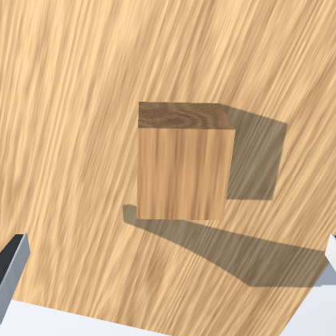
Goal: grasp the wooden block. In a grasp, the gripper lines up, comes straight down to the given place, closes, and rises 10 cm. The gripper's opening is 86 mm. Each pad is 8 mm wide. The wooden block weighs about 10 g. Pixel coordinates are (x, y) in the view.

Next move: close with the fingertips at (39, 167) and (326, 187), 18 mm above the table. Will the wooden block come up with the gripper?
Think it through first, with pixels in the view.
Way in: clear.
The fingers overlap it by 5 mm from their tips.
Width at the pads: 25 mm
Once gripped, the pads press on it head-on.
Weight: about 10 g
Center of mass: (179, 159), 3 mm horizontally from the middle of where it's gripped
The pads can hold that.
Answer: Yes
